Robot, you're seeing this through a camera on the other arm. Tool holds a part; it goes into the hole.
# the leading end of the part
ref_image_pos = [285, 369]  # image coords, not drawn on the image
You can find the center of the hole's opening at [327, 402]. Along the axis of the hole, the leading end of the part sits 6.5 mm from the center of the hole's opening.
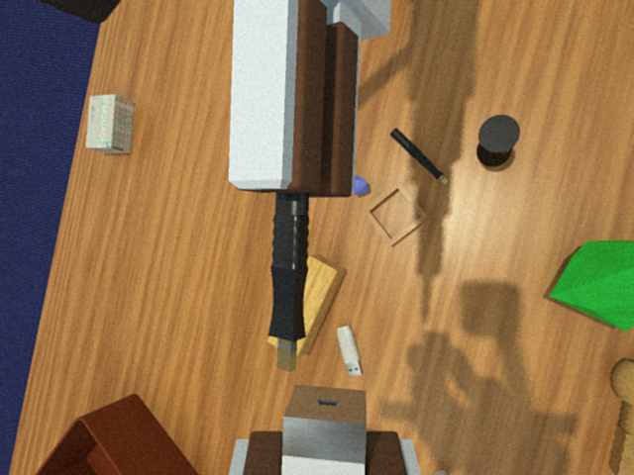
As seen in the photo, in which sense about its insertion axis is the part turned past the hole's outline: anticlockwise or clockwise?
clockwise

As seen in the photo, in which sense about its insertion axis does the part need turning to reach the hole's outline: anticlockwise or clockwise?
anticlockwise

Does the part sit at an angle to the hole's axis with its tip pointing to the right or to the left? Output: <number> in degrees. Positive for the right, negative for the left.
0

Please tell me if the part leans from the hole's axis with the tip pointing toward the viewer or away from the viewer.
Toward

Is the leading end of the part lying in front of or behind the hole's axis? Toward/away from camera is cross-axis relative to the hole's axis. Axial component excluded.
Behind
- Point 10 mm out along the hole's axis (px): [329, 357]
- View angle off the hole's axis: 62°
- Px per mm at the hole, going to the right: 4.7
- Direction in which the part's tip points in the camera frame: [-0.04, 1.00, 0.04]
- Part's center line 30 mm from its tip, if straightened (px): [289, 230]
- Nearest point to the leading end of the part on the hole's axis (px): [328, 373]
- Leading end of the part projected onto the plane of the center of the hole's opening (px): [284, 397]
